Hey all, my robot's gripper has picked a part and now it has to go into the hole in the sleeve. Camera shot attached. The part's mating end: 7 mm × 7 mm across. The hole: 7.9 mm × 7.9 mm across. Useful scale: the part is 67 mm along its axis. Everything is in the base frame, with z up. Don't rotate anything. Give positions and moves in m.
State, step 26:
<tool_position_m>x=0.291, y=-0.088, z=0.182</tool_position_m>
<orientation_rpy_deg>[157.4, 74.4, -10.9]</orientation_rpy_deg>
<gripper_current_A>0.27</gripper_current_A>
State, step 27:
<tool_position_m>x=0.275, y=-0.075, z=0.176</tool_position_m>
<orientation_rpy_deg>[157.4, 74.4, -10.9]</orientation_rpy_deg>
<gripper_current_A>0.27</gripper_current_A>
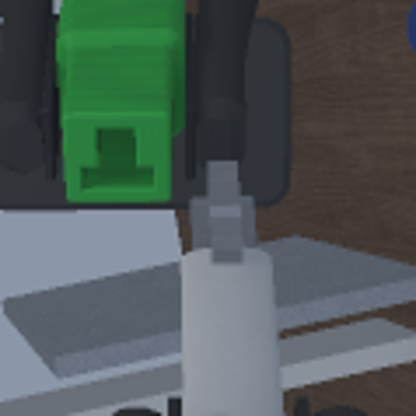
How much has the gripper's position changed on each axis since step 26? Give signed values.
x=-0.016, y=0.013, z=-0.006

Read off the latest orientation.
[157.4, 74.4, -10.9]

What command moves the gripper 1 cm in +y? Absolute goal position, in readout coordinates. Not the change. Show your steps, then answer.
Now at x=0.275, y=-0.075, z=0.176
Move by x=0.000, y=0.010, z=0.000
x: 0.275 + 0.000 = 0.275
y: -0.075 + 0.010 = -0.065
z: 0.176 + 0.000 = 0.176
Answer: x=0.275, y=-0.065, z=0.176
